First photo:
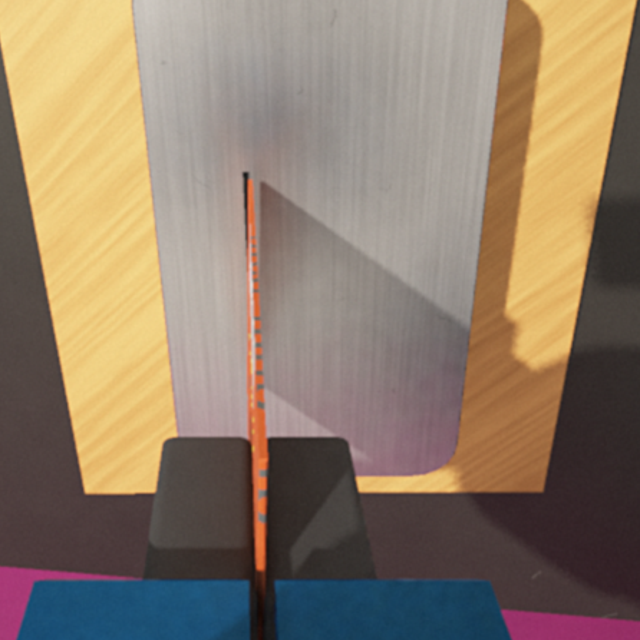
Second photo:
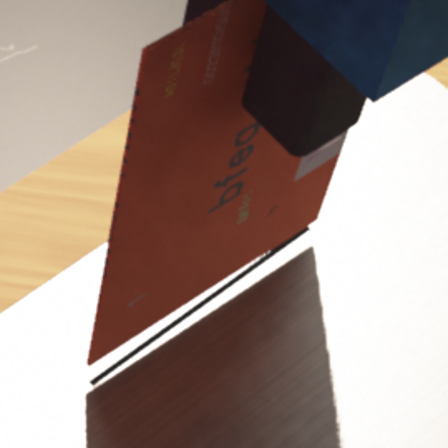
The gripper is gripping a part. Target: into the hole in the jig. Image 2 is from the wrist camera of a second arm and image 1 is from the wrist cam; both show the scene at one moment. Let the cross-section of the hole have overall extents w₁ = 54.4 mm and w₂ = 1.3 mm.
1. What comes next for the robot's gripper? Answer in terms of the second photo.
Roll the part 3 deg counterclockwise, as seen from its tail end. Then push it straight in.
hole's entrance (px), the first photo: [250, 281]
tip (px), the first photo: [249, 290]
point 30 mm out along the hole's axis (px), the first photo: [246, 353]
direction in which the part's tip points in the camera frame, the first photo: [0.00, -0.44, 0.90]
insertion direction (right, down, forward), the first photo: [0.04, -0.44, 0.90]
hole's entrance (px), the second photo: [203, 302]
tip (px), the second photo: [205, 290]
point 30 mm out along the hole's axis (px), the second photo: [224, 204]
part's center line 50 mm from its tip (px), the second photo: [251, 121]
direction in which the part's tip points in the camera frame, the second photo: [-0.05, 0.59, 0.81]
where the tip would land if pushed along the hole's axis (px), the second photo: [202, 302]
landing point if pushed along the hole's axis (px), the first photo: [250, 281]
